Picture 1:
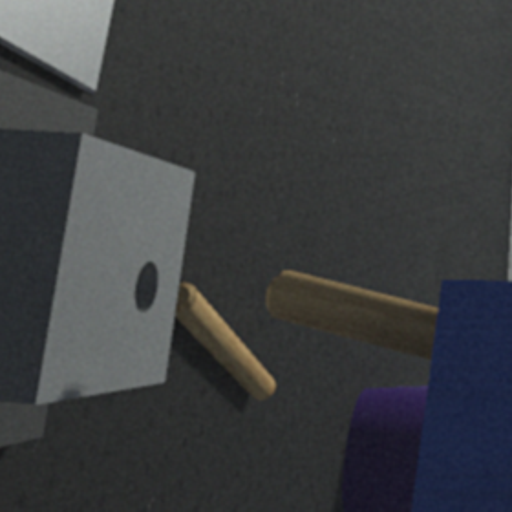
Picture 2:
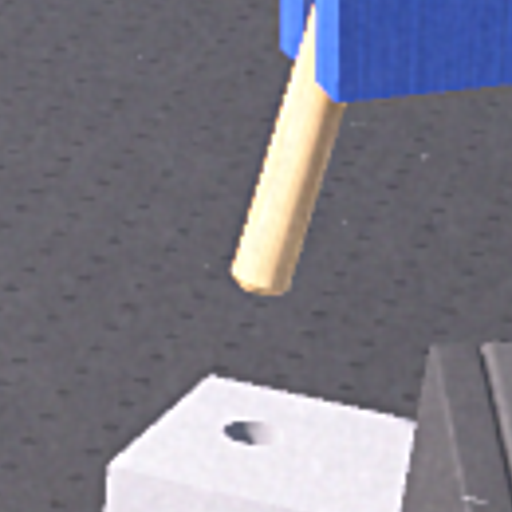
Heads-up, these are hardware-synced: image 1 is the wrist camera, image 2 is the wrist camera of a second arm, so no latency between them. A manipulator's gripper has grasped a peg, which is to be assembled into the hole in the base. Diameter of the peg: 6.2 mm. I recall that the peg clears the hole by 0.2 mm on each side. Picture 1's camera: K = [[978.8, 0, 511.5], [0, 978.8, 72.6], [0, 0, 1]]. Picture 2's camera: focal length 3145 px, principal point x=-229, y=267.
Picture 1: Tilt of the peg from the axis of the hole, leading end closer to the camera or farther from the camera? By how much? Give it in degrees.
9° farther
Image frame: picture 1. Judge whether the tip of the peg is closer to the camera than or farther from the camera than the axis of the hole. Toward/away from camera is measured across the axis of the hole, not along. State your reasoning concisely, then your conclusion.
Picture 1: leading end at x=274, y=292, hole at x=146, y=287
Picture 2: leading end at x=257, y=288, hole at x=253, y=432
Let g be the gap along the axis, d the offset away from picture 1's camera, and s the offset downward in picture 1
s ≈ -0.5 mm
In picture 1 it looks 15.6 mm out along the axis: 0.91 g + 0.41 d = 15.6
In picture 2 it looks -0.8 mm across the axis (right is positive): -0.94 d + 0.33 s = -0.8
Solving: g = 16.8 mm, d = 0.7 mm
Answer: farther
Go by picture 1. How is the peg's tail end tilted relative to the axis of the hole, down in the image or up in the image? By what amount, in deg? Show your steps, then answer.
Leading end at x=274, y=292
20 mm back along its center line: x=415, y=329
If it were straight, that would be at x=426, y=303
The difference has a component of 26.6 px down in the image
At about 8.19 px/mm, that's 26.6 / 8.19 = 3.2 mm
Its tail end leans asin(3.2 / 20) = 9° that way, so its leading end points up in the image
Answer: 9° down
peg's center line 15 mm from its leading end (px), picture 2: x=298, y=156
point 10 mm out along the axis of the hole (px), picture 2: x=260, y=347
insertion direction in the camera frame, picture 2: [-0.02, 0.94, 0.35]
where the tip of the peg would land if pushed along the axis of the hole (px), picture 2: x=245, y=432
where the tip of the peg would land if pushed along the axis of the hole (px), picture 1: x=149, y=283
